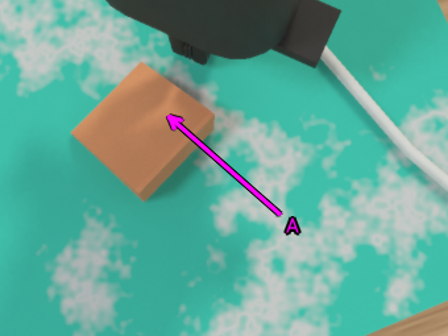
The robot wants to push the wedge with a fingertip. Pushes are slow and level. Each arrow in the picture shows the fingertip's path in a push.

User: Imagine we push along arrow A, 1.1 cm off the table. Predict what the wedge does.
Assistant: It slides, and turns counterclockwise by about 25° (seen from above).
